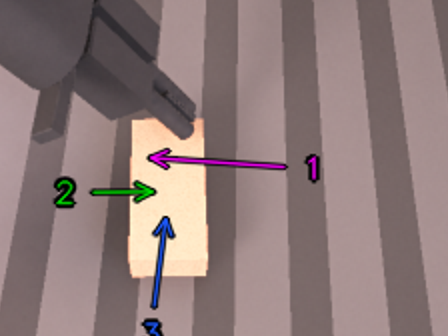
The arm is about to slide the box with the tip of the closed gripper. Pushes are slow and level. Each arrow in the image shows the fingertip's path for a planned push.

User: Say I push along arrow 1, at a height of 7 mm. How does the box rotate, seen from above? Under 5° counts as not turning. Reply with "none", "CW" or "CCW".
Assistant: CCW

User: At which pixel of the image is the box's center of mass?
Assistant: (168, 195)

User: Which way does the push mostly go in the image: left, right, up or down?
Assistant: left

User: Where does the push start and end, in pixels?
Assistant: From (284, 167) to (151, 157)
